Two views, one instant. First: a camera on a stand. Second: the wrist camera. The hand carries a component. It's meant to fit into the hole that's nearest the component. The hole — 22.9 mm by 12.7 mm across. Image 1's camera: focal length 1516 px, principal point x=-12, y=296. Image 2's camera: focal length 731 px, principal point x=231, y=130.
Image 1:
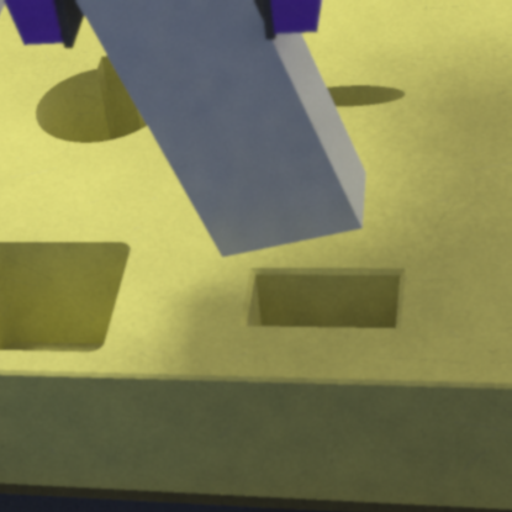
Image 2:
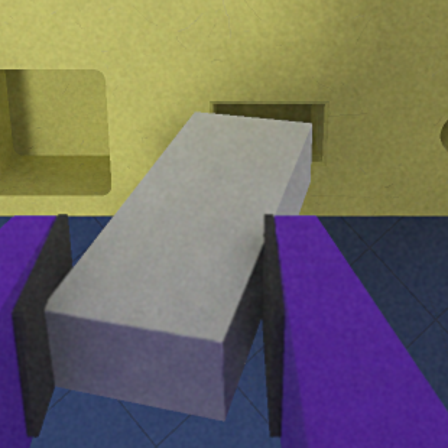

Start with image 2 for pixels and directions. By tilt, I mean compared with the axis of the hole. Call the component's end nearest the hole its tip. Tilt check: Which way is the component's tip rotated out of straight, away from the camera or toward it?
The tip is rotated 5° toward the camera.
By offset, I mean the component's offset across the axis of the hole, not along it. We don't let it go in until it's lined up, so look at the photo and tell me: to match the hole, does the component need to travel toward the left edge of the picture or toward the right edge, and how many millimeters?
Toward the right edge, 3.4 mm
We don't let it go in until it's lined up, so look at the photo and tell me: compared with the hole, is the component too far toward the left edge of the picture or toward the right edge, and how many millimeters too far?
Toward the left edge, 3.4 mm
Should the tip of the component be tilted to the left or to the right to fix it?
The tip should be tilted to the left.
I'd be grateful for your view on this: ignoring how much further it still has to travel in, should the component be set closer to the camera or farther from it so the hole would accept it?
farther
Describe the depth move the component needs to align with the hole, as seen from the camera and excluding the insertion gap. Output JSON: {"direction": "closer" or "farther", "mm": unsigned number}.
{"direction": "farther", "mm": 3.0}
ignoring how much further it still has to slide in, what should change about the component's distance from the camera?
make it farther
